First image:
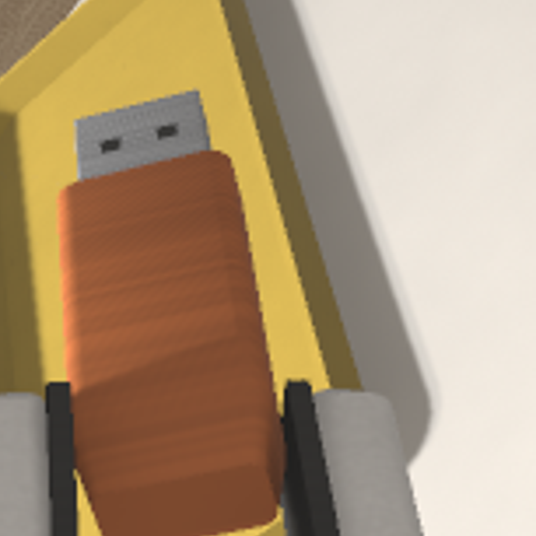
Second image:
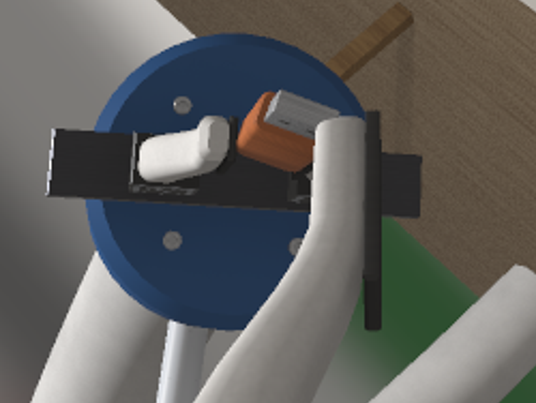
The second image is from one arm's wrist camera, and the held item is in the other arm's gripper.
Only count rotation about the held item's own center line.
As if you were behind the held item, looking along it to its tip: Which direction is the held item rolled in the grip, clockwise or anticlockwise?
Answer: anticlockwise
